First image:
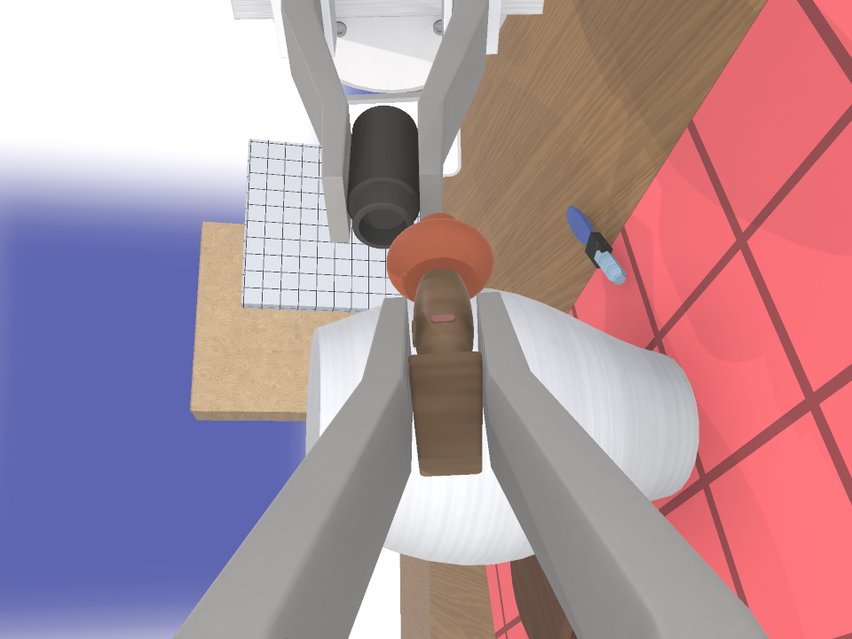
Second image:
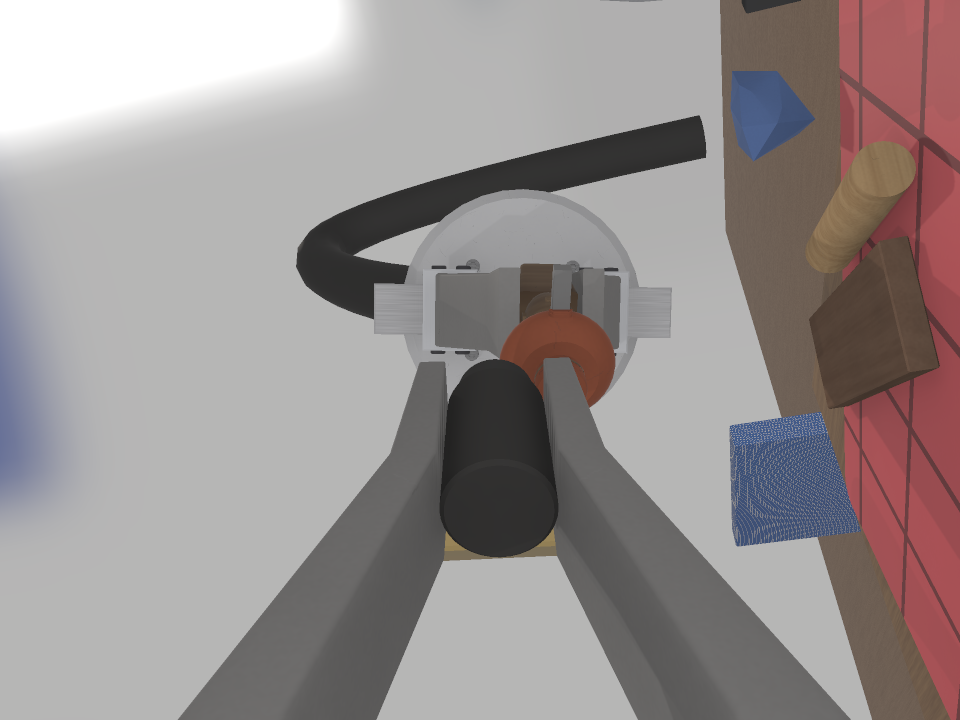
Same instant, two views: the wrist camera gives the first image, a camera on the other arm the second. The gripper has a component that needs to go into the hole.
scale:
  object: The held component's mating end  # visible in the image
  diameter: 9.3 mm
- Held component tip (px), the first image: [438, 228]
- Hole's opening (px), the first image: [383, 227]
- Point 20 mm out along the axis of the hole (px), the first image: [381, 295]
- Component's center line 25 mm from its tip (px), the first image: [443, 319]
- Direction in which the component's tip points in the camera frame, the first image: [-0.02, -0.77, 0.63]
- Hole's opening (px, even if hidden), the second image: [495, 392]
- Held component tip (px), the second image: [561, 391]
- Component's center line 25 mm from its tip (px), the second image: [551, 331]
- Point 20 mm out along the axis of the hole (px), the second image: [493, 345]
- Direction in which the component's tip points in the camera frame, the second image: [0.00, 0.46, -0.89]
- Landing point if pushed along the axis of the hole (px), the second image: [563, 397]
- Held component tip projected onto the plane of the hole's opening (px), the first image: [438, 221]
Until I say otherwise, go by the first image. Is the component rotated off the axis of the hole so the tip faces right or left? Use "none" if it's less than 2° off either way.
none
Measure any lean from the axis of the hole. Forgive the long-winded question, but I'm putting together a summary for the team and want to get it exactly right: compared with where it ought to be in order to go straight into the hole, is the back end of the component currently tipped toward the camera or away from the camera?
Away
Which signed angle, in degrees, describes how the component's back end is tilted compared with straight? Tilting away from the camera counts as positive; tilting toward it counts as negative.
+2°
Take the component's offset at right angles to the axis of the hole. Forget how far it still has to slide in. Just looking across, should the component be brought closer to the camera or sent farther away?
farther away
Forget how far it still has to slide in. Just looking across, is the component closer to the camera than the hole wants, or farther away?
closer
